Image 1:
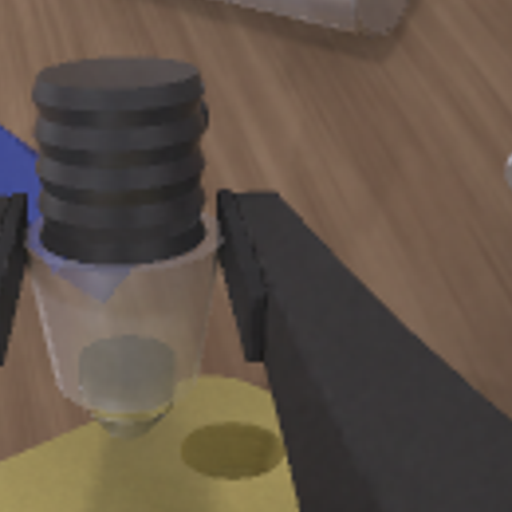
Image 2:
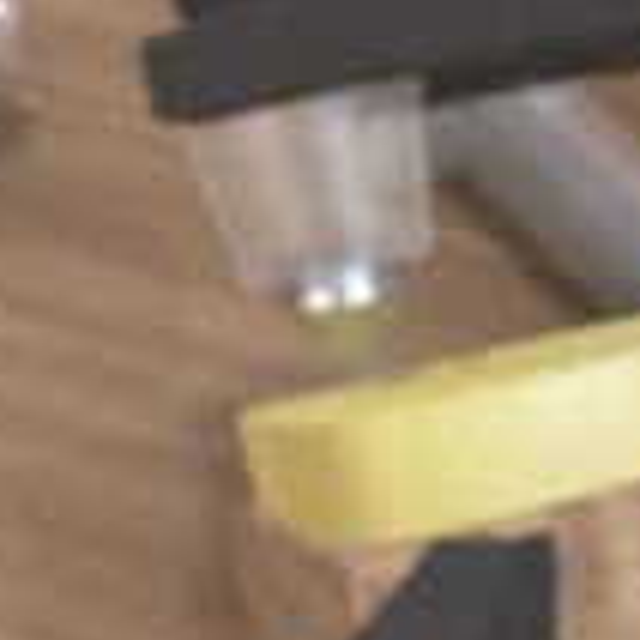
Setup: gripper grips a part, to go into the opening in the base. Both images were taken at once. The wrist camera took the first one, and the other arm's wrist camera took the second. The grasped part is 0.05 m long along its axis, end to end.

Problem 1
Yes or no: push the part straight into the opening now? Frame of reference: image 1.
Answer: No. Shift the part 14.4 mm right and 1.0 mm farther from the camera. Then guide it straight in.
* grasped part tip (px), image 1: (129, 427)
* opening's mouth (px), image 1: (232, 449)
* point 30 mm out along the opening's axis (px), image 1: (236, 255)
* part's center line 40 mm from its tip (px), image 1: (120, 150)
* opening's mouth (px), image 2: (426, 373)
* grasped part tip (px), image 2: (356, 350)
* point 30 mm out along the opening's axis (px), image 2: (366, 109)
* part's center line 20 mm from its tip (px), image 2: (313, 162)
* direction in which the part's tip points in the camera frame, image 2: [0.21, 0.98, 0.05]
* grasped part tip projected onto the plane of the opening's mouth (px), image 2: (366, 393)
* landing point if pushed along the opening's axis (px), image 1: (129, 454)
